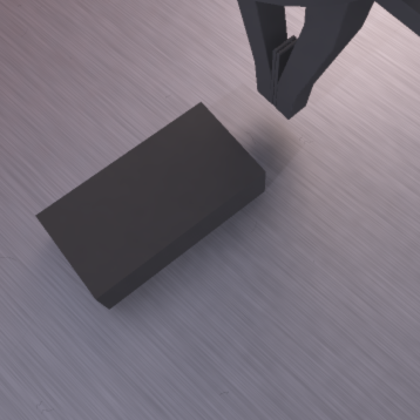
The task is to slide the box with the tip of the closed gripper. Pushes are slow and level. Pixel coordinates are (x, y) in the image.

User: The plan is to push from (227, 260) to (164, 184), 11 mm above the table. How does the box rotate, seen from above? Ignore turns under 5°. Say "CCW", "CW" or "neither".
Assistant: CCW
